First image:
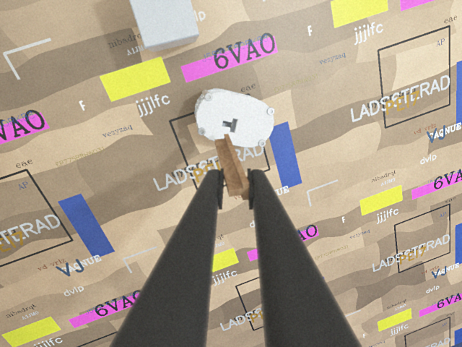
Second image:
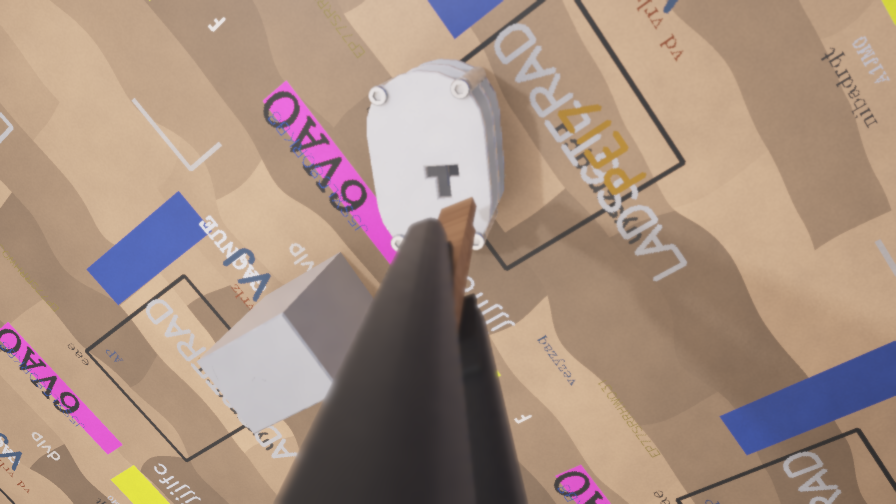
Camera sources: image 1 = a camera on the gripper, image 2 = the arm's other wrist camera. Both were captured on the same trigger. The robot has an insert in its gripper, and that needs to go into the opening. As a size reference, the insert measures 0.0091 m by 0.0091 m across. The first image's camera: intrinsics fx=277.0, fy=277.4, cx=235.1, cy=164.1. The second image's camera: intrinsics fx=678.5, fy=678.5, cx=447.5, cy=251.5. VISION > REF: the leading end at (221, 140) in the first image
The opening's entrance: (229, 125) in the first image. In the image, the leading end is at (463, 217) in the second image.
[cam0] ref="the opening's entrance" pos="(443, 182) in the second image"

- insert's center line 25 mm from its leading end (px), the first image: (227, 157)
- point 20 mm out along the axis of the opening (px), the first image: (234, 131)
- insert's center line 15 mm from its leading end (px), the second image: (459, 236)
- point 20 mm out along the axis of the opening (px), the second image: (426, 204)
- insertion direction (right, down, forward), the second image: [0.21, -0.37, 0.90]
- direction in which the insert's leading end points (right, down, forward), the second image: [0.10, -0.35, 0.93]
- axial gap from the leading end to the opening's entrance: 15.3 mm
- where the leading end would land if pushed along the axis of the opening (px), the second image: (473, 200)
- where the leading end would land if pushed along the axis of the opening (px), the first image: (218, 135)

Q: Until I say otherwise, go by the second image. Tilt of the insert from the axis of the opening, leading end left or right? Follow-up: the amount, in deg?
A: 7° left

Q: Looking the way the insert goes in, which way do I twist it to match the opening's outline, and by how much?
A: Clockwise, 18°

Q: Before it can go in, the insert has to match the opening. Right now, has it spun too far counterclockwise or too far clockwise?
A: counterclockwise

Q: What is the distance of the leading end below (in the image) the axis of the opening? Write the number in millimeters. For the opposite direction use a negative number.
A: 4.7

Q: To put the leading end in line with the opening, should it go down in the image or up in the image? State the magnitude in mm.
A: 4.7 mm up

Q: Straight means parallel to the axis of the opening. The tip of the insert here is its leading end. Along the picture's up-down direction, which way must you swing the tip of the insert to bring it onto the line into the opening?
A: Upward

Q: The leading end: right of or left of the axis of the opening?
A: right

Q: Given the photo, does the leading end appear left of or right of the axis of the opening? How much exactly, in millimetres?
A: 8.9 mm right

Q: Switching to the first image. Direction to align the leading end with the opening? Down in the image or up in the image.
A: up

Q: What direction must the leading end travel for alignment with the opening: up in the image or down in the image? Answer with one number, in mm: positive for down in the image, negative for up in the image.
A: -6.8
